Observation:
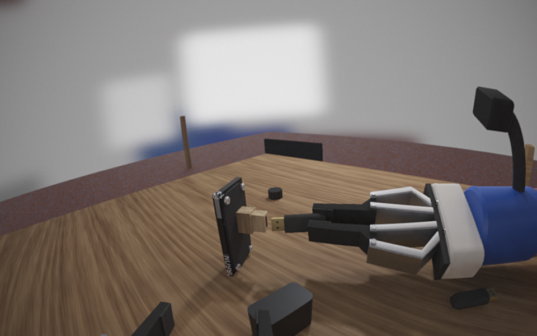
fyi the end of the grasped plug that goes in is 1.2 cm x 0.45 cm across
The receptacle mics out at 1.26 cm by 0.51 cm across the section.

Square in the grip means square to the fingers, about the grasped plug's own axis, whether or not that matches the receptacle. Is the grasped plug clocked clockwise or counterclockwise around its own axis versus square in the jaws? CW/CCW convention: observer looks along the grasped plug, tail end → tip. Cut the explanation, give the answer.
clockwise
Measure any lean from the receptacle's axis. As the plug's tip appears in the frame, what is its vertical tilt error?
Tip tilted down
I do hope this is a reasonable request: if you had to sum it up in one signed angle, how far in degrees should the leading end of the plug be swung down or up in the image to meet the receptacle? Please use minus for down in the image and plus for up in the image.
+7°
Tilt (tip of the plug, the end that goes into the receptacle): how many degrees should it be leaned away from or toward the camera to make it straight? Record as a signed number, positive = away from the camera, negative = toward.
8°
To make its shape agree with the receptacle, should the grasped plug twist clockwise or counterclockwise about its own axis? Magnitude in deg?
Can't tell exactly from this view: probably between 5° clockwise and 32° counterclockwise. I'd look again from closer, or from another side.
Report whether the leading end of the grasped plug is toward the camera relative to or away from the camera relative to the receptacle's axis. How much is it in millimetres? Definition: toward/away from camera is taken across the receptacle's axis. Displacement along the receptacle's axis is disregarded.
Can't tell exactly from this view: probably between 8.0 mm toward and 5.0 mm away. A closer look or another angle would help.
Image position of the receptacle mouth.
(266, 221)
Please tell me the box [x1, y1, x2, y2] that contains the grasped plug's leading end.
[271, 217, 272, 231]
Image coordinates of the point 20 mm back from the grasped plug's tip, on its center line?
(293, 223)
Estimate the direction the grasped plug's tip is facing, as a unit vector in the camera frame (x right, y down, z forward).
[-0.99, 0.07, 0.15]
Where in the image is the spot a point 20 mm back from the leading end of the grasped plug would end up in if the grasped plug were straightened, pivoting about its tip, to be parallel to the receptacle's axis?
(292, 226)
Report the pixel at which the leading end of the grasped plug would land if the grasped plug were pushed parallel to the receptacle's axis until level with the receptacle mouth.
(266, 223)
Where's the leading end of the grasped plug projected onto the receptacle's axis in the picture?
(272, 222)
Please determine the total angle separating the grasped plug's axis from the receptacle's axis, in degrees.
11°
